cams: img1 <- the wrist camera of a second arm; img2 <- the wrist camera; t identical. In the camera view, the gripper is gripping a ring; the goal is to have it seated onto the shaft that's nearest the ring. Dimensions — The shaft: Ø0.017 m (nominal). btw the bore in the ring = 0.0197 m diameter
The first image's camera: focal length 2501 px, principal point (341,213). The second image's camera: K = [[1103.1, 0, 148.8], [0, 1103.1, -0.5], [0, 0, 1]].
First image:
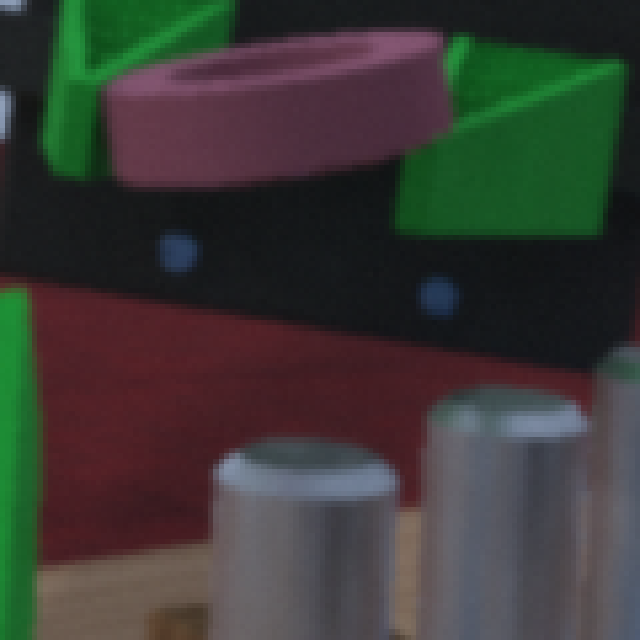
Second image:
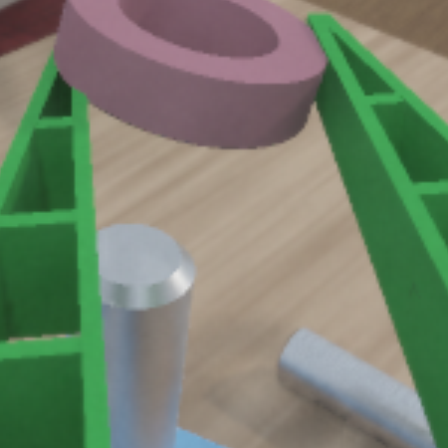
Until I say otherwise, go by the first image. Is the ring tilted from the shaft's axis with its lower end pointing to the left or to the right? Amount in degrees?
Right, 10.7°
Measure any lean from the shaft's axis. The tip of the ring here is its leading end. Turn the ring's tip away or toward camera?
toward
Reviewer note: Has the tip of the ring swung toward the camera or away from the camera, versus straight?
The tip has swung 2.5° away from the camera.
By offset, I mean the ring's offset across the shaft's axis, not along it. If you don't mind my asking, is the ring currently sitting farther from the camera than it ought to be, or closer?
farther
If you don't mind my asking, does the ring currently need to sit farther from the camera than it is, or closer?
closer
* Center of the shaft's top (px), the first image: (308,455)
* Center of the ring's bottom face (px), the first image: (284,151)
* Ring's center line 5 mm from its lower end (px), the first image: (277,97)
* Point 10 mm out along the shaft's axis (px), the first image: (313,349)
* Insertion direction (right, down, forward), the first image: [-0.05, 0.99, 0.13]
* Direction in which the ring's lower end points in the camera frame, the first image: [0.14, 0.97, 0.18]
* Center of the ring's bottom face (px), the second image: (180,80)
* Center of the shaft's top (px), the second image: (133,253)
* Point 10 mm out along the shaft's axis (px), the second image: (138,191)
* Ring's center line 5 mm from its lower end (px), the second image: (191,44)
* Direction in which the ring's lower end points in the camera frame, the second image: [-0.25, 0.90, 0.35]
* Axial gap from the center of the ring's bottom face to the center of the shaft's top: 27.9 mm
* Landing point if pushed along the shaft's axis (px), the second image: (162,264)
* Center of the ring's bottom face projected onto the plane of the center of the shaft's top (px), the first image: (271,447)
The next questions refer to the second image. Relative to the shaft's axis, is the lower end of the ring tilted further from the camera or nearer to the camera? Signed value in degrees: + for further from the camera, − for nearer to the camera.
-5.0
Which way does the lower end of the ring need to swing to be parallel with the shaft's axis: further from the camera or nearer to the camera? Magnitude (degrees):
Further, 5.0°
